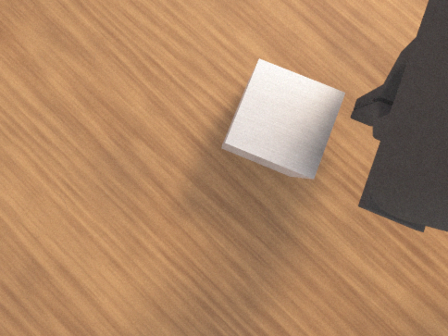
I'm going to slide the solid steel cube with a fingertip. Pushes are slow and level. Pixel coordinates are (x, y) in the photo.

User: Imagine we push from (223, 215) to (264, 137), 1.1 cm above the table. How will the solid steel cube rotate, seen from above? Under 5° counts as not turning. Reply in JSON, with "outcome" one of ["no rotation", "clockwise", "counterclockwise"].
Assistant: {"outcome": "no rotation"}
